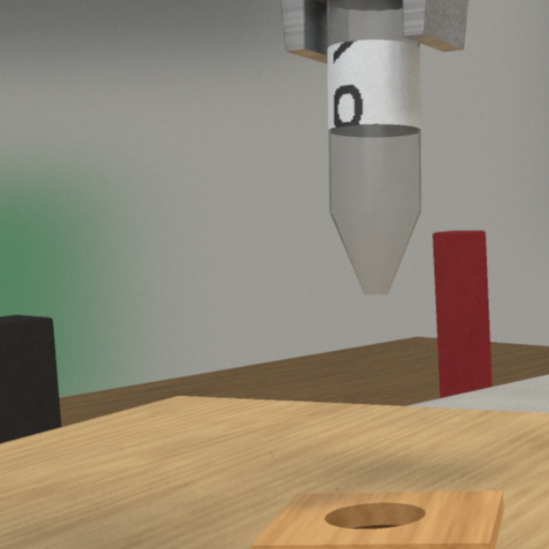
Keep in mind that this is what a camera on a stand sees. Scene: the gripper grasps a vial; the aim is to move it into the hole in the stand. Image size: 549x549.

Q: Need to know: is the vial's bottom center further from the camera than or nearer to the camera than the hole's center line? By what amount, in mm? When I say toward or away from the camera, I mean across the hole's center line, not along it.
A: 2.8 mm nearer
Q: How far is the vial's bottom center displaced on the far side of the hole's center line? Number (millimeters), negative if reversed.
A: -2.8
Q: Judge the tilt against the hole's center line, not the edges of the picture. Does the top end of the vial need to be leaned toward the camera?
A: Yes
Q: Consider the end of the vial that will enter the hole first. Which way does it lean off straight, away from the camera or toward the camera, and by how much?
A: Toward the camera, 6°
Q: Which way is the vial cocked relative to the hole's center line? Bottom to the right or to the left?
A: left
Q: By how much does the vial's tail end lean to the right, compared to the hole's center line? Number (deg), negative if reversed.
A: 2
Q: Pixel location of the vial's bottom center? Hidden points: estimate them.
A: (376, 294)
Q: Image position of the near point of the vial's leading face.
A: (376, 294)
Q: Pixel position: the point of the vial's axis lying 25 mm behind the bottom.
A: (374, 165)
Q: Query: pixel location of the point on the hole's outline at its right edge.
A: (425, 512)
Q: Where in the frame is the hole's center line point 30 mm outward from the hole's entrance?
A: (367, 366)
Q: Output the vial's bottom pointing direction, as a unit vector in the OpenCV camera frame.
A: [0.01, 1.00, 0.01]
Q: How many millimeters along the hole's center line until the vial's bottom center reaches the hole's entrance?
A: 44.2 mm
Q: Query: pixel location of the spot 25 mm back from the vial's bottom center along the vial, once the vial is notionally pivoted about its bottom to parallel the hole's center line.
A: (369, 164)
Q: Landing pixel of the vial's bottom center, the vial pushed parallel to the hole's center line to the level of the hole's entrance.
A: (387, 518)
